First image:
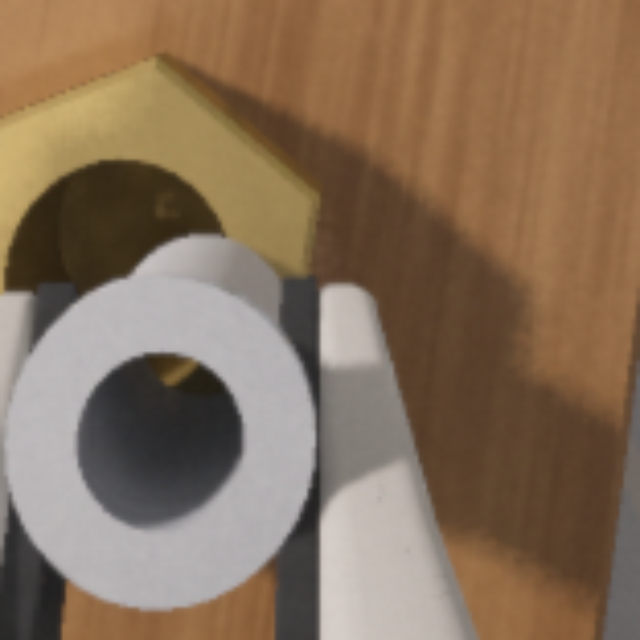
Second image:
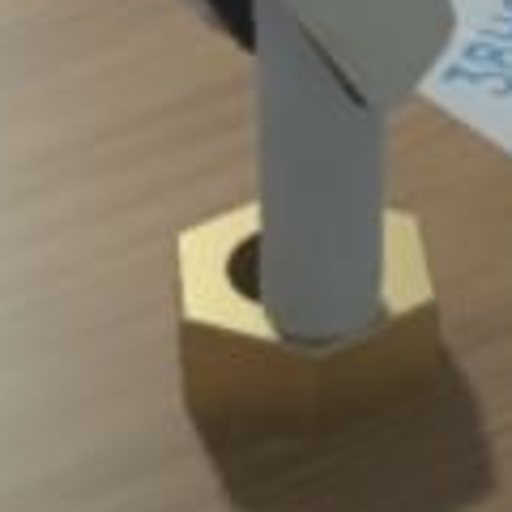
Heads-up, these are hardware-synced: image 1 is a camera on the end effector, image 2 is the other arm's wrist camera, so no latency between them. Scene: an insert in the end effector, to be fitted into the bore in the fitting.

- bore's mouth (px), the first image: x=118, y=279
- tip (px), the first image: x=203, y=327
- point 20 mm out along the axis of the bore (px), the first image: x=81, y=330
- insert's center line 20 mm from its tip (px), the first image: x=180, y=387
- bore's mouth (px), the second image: x=302, y=265
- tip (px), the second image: x=321, y=301
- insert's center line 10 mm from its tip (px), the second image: x=321, y=173
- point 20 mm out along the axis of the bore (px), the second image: x=300, y=1
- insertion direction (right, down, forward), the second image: [0.13, 0.72, 0.68]
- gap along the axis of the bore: 0 mm
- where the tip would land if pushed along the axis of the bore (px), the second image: x=321, y=302
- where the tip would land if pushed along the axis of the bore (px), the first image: x=203, y=327
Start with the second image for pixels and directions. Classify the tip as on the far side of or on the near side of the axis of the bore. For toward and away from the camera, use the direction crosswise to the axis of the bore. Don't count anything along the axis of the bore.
near side
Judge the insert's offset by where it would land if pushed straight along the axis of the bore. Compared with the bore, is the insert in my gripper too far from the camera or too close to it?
It's too close to the camera.
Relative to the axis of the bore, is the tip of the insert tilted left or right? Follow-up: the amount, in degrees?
0 degrees
